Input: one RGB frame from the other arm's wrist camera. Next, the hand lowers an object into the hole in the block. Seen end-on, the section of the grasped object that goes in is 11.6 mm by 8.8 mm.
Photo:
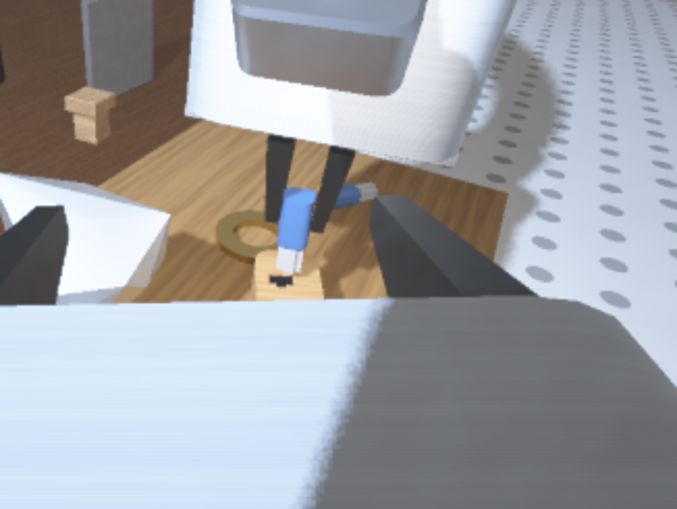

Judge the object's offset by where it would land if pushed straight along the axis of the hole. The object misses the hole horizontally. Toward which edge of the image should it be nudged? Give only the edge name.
left
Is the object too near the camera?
No
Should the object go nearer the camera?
Yes
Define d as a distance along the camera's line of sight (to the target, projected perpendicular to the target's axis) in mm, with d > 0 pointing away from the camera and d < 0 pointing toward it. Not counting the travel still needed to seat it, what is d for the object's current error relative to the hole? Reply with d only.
3.4
